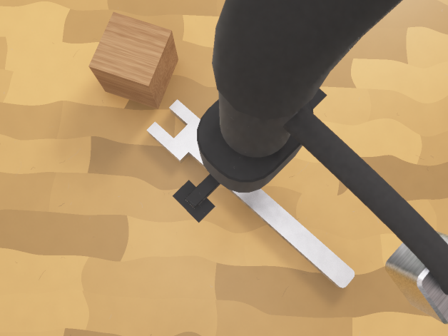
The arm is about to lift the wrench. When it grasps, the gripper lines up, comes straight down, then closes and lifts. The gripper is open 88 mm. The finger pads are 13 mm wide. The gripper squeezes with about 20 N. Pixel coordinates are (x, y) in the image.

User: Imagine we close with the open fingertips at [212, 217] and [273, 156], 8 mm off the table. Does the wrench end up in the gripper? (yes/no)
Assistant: yes
